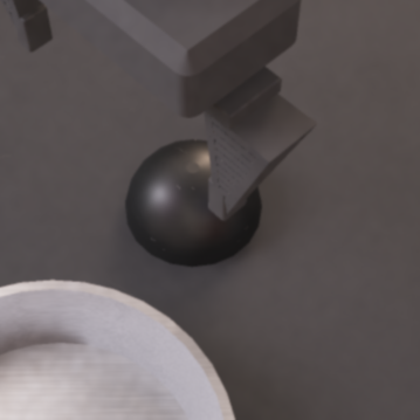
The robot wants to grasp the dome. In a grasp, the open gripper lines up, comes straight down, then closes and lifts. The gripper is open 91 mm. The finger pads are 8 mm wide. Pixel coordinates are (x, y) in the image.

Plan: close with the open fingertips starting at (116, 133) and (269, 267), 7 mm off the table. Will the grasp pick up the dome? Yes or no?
Yes
